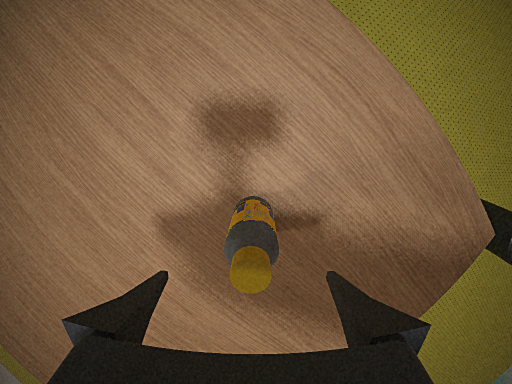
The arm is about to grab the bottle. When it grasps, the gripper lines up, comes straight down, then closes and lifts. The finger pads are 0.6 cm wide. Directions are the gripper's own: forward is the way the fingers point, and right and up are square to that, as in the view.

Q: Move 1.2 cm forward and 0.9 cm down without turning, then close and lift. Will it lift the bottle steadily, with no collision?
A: No.

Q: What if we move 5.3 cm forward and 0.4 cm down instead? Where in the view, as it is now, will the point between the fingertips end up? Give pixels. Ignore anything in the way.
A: (249, 246)

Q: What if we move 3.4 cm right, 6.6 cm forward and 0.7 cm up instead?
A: (291, 226)

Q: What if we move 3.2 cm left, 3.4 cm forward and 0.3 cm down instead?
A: (204, 254)

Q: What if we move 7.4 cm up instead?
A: (243, 150)
